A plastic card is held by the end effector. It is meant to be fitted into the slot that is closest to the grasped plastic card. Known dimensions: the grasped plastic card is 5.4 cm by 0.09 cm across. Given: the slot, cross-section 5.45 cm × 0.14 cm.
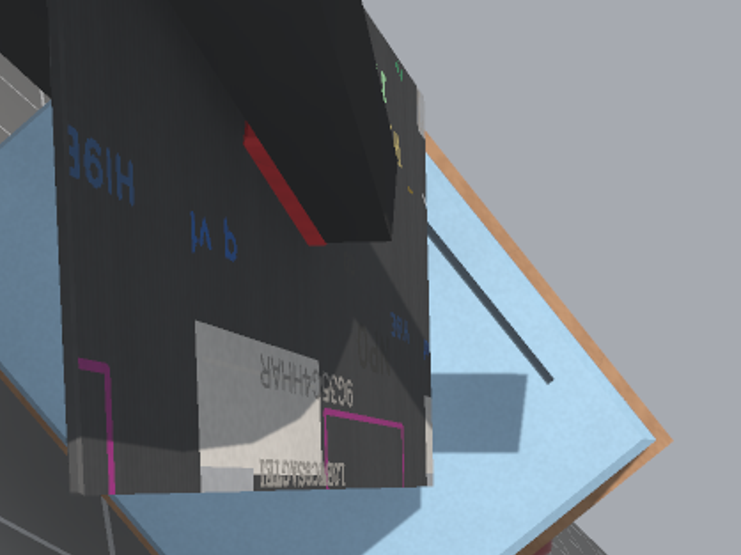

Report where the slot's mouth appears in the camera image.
[433, 236]

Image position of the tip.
[426, 294]

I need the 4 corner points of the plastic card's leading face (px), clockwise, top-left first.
[418, 107], [424, 107], [433, 476], [427, 477]

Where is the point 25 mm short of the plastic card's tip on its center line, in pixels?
[372, 255]

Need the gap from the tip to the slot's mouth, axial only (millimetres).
8

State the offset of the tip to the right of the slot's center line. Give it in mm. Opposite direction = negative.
0

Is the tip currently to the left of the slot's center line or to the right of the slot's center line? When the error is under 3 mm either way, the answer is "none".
none

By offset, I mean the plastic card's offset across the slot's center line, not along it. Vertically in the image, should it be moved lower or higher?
Higher

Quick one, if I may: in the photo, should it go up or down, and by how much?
Up, 9 mm

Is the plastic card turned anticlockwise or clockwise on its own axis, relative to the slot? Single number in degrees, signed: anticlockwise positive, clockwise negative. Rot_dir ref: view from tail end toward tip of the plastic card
-38

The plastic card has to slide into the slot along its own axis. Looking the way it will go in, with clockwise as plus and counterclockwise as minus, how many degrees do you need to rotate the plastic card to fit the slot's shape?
-38°

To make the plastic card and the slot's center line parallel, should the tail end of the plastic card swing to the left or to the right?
right

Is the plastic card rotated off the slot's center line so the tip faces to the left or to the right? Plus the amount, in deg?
2° right

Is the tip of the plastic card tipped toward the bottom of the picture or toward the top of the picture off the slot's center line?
down

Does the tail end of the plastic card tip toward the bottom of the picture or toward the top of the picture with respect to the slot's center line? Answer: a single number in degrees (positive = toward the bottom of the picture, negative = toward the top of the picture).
-3

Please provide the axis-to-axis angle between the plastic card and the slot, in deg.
3
